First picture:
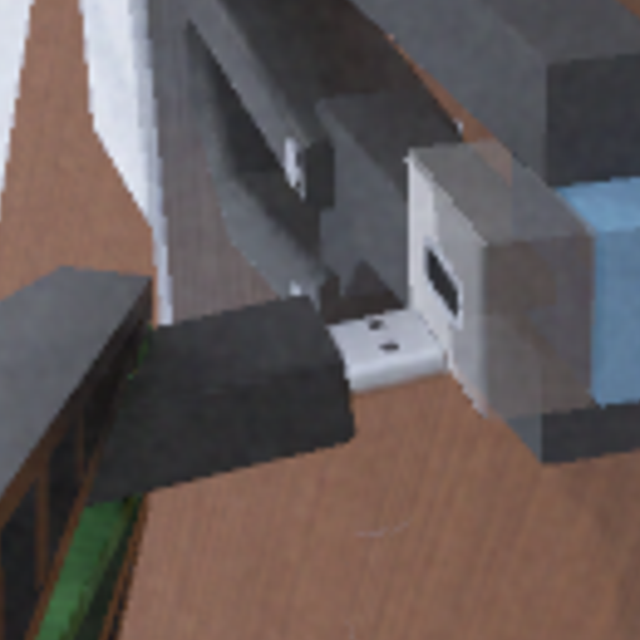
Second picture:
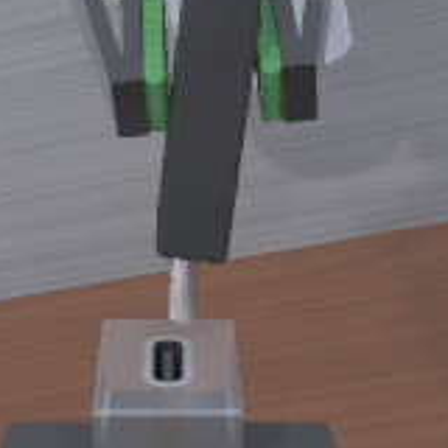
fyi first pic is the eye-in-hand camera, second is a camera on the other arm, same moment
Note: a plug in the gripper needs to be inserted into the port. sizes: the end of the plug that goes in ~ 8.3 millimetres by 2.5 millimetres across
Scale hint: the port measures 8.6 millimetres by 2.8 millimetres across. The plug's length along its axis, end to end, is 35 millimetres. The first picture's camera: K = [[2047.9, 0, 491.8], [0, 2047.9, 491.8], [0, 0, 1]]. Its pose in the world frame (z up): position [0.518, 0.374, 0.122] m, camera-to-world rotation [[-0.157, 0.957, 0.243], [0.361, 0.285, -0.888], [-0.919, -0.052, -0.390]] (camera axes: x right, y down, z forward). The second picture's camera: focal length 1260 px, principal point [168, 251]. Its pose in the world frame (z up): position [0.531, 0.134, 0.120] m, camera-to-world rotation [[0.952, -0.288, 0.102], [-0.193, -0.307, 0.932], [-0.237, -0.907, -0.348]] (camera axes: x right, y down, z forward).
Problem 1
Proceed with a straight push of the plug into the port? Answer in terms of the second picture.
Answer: No. Swing the plug's rear end 6° left, pivoting on its tip. Shift the plug 1.3 mm left and 6.5 mm closer to the camera. Then slide it straight in.
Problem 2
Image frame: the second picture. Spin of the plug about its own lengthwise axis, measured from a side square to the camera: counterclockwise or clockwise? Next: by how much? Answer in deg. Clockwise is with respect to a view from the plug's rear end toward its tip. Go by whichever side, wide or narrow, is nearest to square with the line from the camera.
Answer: Counterclockwise, 4°
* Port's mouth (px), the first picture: [442, 281]
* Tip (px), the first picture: [432, 341]
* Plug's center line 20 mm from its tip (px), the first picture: [142, 410]
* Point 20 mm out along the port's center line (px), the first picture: [159, 316]
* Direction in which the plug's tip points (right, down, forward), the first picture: [0.95, -0.24, 0.20]
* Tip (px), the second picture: [181, 305]
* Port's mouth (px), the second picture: [168, 360]
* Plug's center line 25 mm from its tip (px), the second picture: [213, 53]
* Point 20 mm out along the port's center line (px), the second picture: [168, 155]
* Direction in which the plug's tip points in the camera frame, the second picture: [-0.11, 0.92, 0.38]
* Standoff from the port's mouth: 2.6 mm
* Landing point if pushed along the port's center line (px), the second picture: [181, 330]
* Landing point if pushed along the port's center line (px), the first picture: [469, 336]
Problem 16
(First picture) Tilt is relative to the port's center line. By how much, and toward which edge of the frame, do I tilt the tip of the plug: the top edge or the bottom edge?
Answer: 6° toward the bottom edge
